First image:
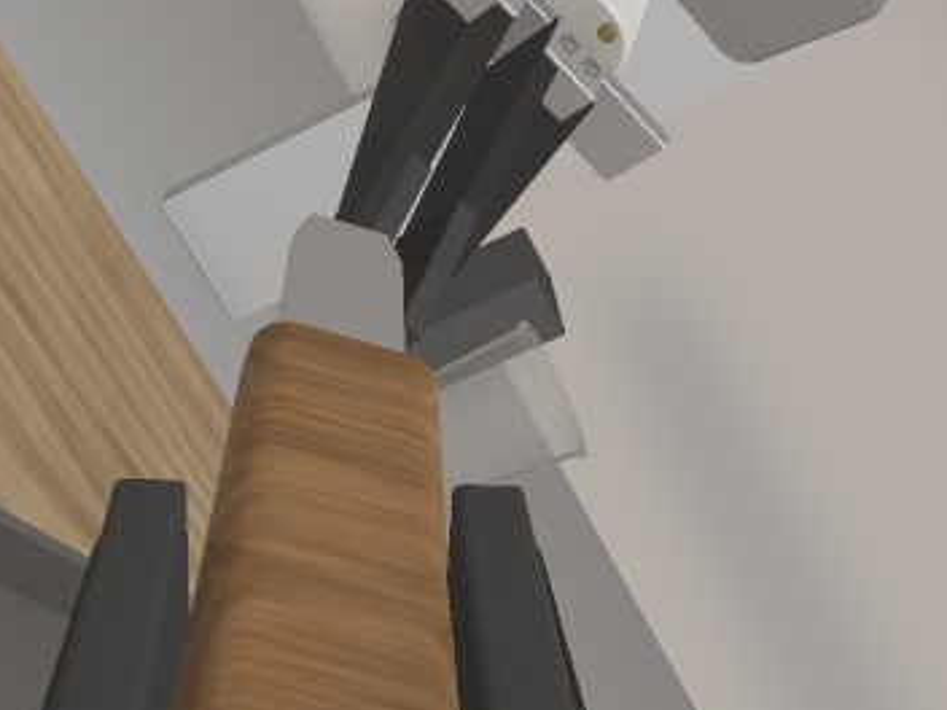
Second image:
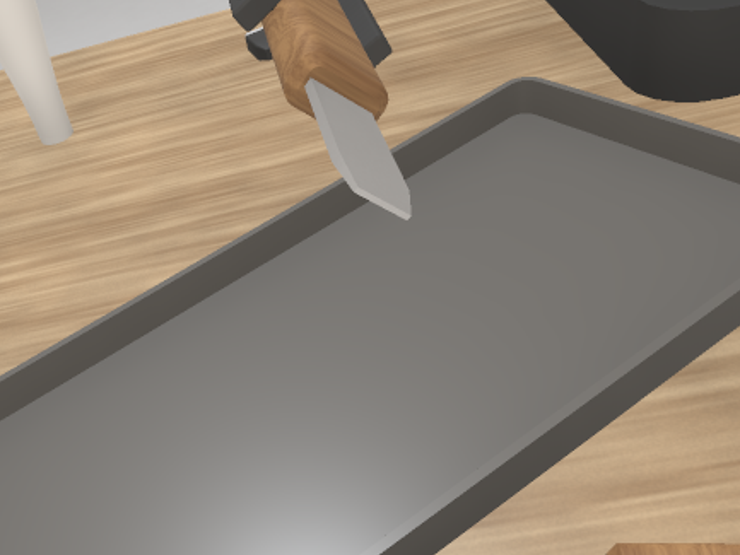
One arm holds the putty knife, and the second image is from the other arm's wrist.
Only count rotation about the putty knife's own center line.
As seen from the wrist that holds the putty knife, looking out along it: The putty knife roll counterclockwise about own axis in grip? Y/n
no
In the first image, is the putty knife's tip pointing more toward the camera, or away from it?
away
